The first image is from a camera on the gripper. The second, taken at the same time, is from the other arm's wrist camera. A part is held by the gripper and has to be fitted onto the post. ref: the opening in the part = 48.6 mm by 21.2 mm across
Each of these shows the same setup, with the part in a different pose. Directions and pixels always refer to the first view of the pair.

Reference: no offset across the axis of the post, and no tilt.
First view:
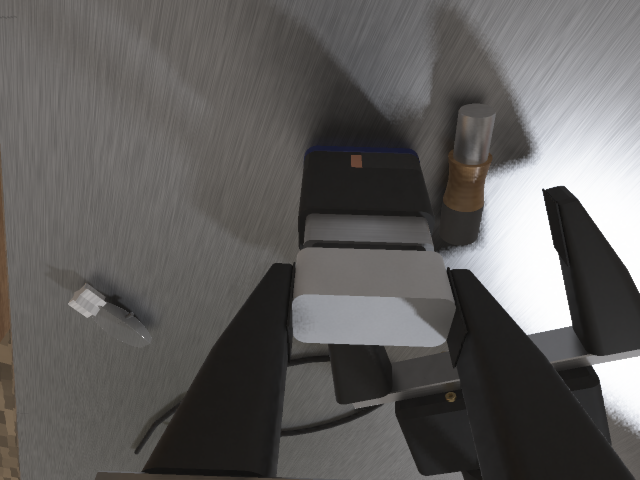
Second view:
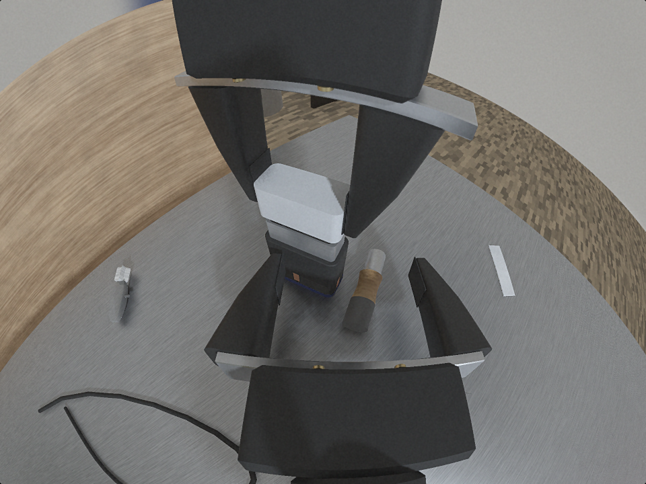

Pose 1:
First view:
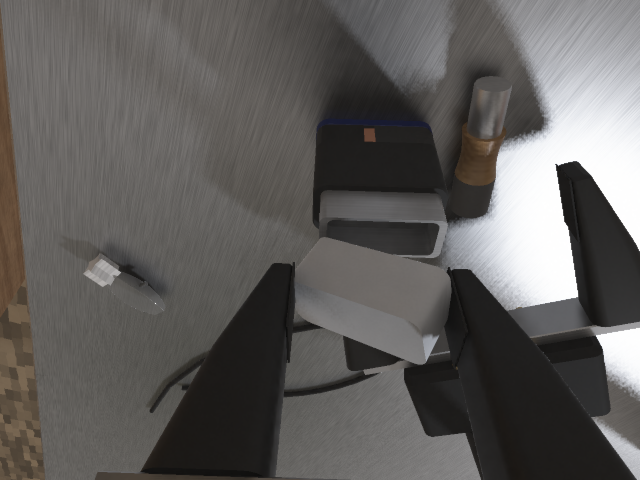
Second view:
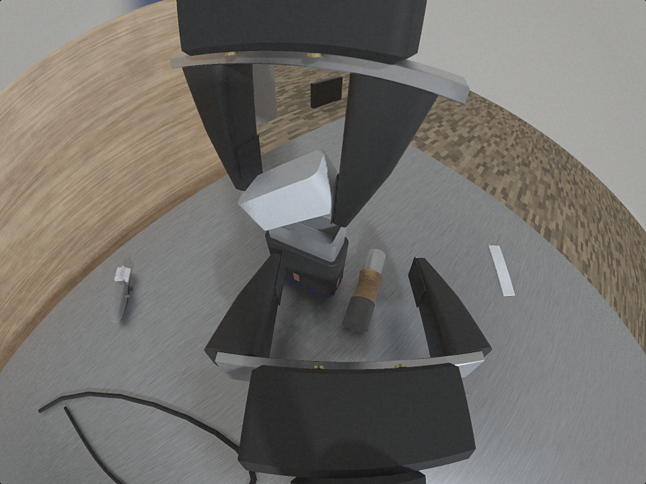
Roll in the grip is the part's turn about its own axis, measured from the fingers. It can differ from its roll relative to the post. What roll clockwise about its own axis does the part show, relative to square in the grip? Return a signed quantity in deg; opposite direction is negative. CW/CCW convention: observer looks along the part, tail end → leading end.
-17

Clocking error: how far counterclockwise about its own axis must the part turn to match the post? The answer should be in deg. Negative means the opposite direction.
-15

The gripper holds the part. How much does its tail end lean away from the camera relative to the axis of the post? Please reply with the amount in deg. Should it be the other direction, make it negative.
2

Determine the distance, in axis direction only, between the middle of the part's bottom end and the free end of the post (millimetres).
15.3 mm

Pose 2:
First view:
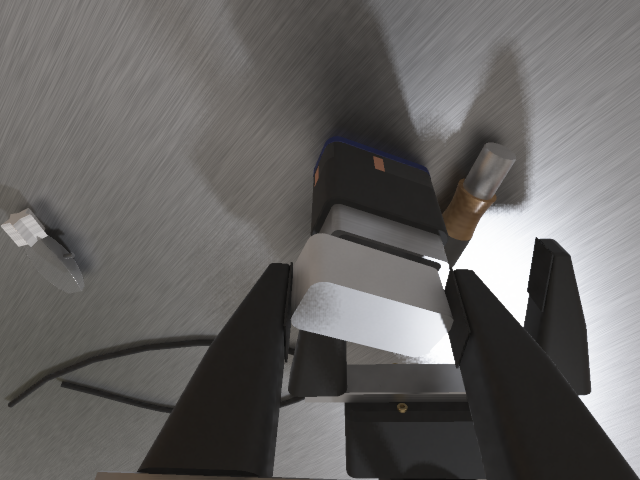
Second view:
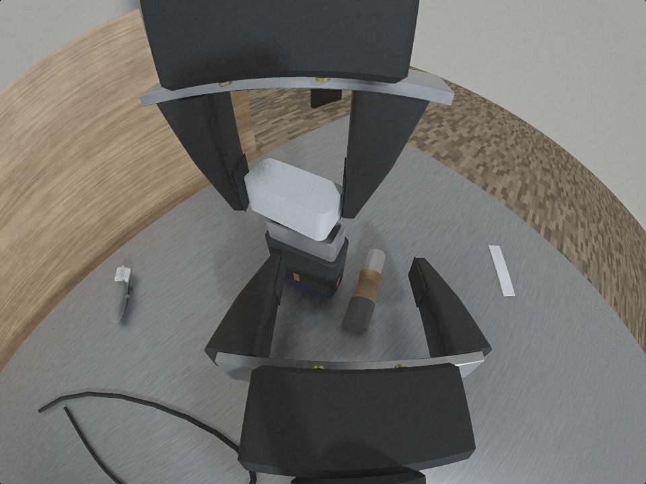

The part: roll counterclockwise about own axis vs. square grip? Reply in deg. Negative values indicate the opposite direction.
-22

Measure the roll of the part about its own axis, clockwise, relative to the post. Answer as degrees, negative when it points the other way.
3

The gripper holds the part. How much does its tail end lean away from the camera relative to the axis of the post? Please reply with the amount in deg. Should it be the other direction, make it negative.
2

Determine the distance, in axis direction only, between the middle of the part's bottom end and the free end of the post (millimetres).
6.7 mm

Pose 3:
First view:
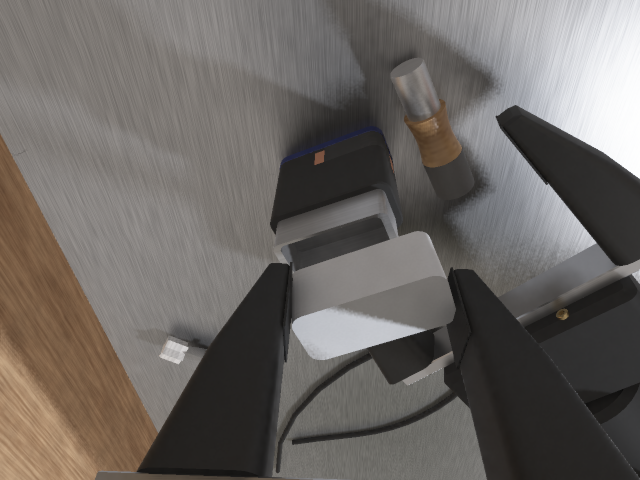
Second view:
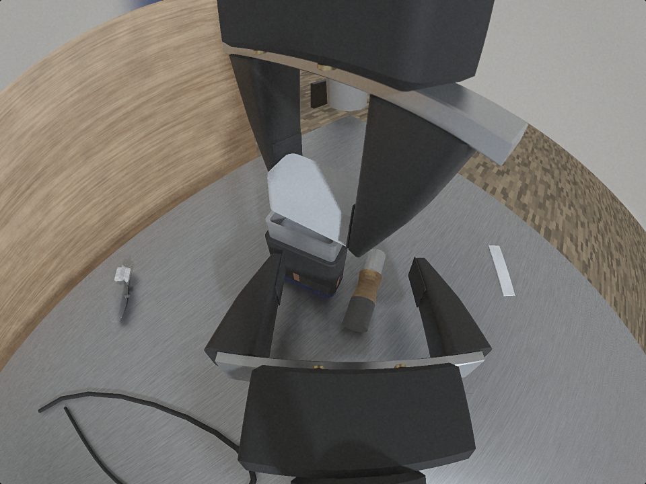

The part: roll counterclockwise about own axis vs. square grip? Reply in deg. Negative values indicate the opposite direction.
22

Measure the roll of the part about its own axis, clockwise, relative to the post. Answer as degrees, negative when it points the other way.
2

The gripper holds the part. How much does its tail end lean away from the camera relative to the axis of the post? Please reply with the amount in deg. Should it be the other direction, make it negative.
-1

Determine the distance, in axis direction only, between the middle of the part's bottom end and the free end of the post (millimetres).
15.7 mm

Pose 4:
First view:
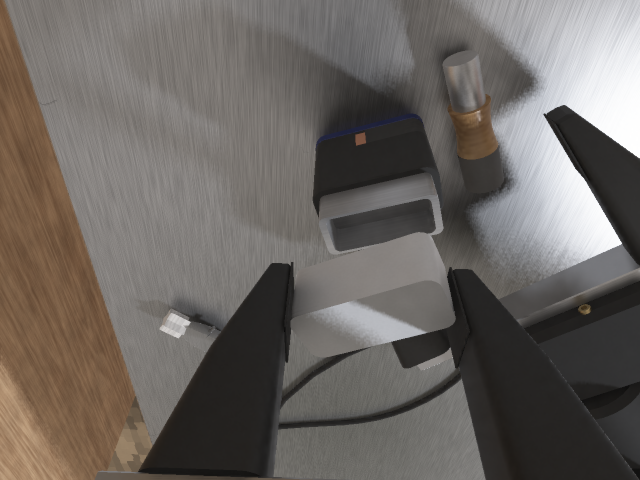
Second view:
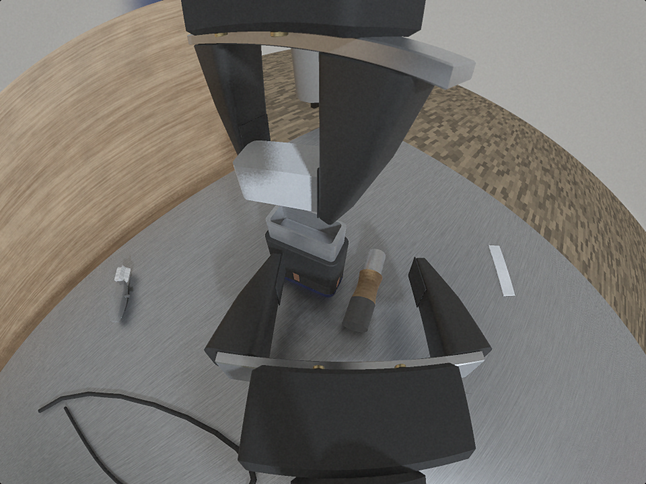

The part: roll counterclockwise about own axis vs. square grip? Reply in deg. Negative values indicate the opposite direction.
27

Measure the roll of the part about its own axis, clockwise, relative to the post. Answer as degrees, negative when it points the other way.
-10

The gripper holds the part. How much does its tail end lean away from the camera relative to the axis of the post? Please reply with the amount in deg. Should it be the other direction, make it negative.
1

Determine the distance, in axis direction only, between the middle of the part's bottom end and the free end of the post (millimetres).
23.7 mm

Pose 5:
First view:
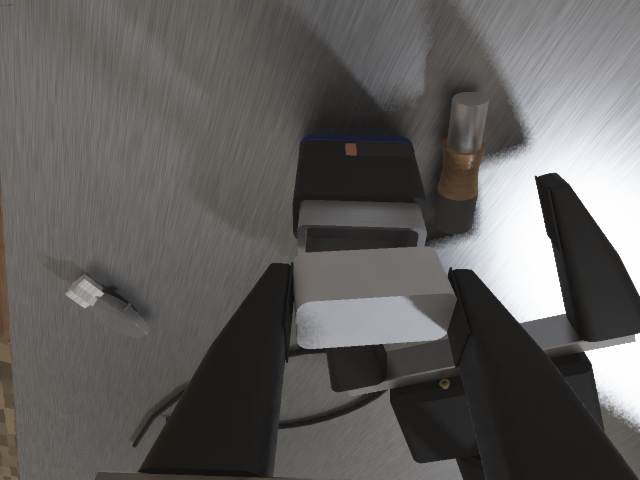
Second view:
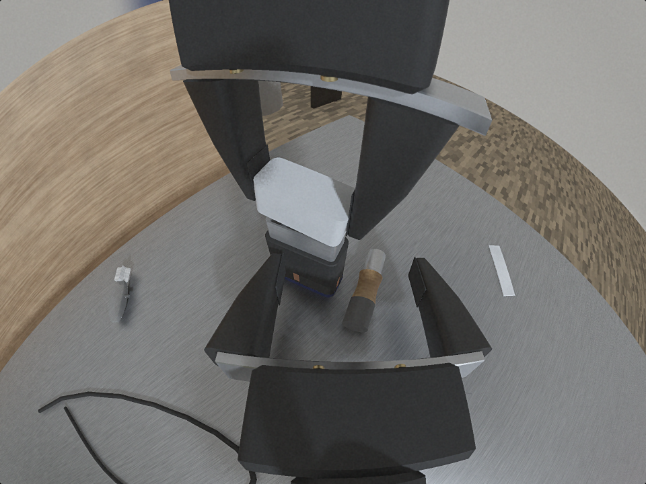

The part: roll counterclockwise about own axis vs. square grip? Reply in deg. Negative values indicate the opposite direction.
0

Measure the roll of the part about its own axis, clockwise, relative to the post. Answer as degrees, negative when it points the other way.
0

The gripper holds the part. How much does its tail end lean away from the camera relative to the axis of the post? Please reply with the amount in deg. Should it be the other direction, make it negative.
2

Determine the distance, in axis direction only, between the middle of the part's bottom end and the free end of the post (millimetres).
10.8 mm
